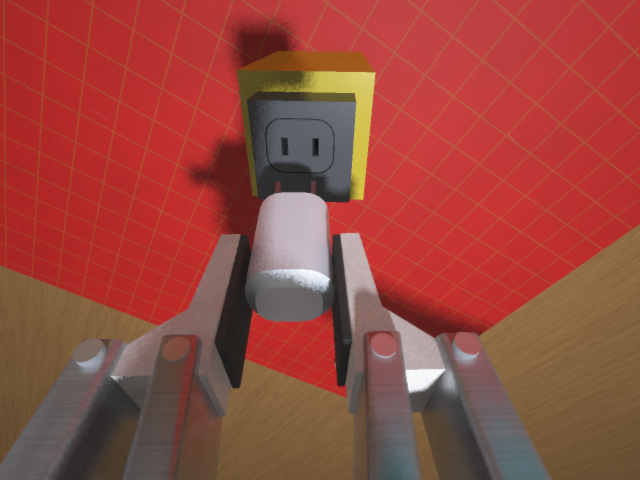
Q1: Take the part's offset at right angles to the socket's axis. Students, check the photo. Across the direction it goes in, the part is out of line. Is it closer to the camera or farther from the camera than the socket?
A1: Farther
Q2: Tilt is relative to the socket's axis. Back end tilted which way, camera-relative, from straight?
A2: Away from the camera.
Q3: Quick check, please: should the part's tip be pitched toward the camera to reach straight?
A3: No
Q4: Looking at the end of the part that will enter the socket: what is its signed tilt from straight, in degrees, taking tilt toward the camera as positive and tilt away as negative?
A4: 5.0°
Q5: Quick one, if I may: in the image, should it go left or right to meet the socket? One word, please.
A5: left
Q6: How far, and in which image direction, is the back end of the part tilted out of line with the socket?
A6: 6.6° to the right
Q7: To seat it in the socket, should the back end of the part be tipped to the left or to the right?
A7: left
